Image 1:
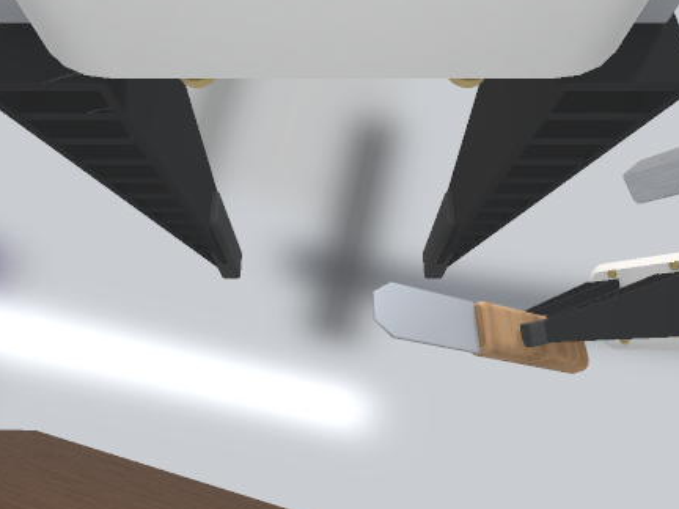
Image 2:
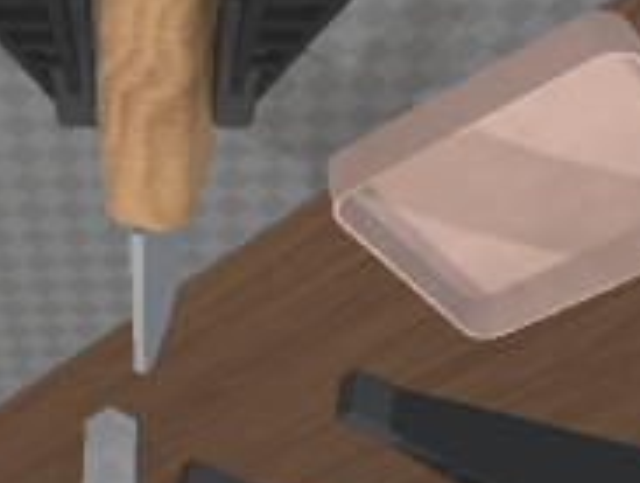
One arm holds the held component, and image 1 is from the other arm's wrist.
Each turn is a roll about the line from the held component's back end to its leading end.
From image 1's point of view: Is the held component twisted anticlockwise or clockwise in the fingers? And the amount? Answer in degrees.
18 degrees anticlockwise
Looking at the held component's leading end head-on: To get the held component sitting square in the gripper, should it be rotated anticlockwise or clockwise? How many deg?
18 degrees clockwise
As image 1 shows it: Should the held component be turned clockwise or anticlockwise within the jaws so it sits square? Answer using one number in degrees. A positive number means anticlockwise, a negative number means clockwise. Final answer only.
-18
